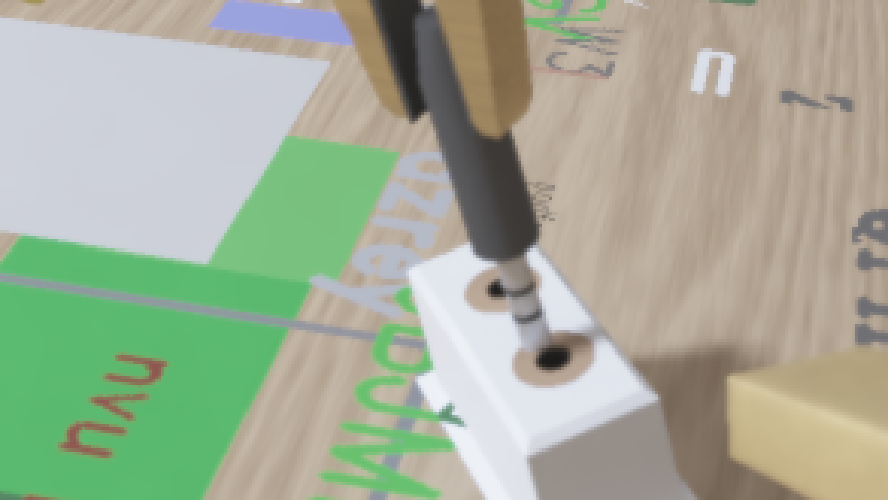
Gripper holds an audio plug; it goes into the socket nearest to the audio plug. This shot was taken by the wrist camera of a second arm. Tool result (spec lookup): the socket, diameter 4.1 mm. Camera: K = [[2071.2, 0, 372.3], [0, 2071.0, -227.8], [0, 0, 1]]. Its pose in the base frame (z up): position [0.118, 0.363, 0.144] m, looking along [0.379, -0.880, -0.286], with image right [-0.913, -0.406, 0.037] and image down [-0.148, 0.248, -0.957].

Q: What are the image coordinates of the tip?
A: (537, 344)
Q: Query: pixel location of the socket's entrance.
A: (553, 358)
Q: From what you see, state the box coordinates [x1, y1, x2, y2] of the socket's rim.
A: [535, 346, 572, 371]
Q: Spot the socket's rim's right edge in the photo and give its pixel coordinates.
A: (571, 354)
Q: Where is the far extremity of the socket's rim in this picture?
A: (550, 347)
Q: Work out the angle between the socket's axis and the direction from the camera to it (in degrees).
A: 52.3 degrees
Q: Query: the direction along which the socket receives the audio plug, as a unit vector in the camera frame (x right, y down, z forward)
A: [0.24, 0.90, 0.36]
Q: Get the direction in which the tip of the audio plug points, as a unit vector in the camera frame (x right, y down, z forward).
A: [0.27, 0.89, 0.36]
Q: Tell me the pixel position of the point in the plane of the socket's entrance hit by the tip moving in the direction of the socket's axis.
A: (540, 355)
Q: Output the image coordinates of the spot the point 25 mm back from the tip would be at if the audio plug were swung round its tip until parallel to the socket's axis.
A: (487, 152)
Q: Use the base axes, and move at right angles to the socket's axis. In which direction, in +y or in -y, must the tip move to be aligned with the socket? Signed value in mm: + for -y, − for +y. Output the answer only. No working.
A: -0.4
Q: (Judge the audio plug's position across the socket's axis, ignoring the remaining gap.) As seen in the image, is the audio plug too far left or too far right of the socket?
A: Too far left
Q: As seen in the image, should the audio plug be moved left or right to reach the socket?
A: Right
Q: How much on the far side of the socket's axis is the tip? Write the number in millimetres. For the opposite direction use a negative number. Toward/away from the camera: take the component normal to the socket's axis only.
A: 1.2
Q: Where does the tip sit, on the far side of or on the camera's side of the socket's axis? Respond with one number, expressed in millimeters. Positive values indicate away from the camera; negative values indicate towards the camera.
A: 1.2
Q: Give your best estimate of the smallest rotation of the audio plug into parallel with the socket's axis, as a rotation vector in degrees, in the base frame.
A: [1, -2, 0]
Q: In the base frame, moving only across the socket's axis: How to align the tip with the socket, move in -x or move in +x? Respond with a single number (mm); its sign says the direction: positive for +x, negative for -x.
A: -1.7
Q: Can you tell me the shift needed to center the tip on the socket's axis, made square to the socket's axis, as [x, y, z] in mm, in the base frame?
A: [-1.7, 0.4, 0.3]
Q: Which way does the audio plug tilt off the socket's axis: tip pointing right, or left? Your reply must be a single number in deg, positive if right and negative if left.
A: 1.8
